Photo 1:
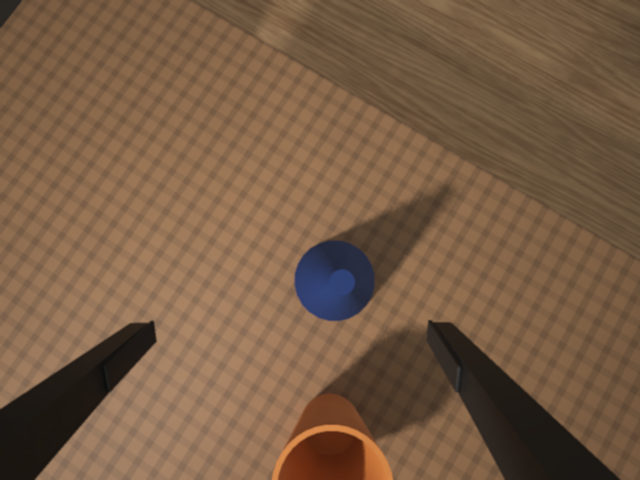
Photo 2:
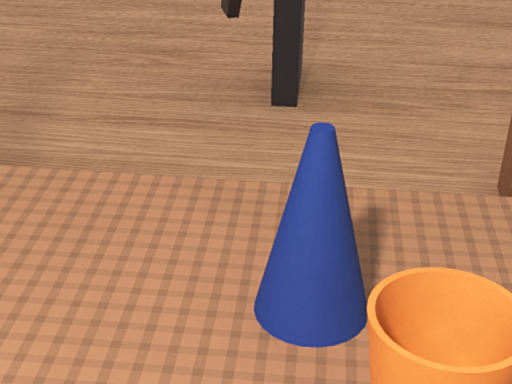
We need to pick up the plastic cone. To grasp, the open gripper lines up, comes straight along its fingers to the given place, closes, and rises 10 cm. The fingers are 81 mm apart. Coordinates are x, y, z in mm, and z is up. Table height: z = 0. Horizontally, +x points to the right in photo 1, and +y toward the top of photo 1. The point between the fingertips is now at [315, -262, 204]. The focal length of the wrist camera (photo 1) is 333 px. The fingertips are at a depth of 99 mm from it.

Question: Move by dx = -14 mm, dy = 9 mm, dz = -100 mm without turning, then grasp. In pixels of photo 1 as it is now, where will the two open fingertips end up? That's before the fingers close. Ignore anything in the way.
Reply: [217, 289] and [352, 288]

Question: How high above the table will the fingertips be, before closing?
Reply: 104 mm

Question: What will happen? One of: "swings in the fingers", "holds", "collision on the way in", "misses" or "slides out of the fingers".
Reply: collision on the way in

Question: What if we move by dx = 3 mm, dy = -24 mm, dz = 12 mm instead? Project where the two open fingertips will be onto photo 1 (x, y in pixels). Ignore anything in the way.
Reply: [137, 436] and [456, 436]

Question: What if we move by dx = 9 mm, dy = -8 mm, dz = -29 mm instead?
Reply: [214, 341] and [426, 340]

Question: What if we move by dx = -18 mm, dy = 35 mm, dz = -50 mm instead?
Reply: [176, 236] and [351, 235]
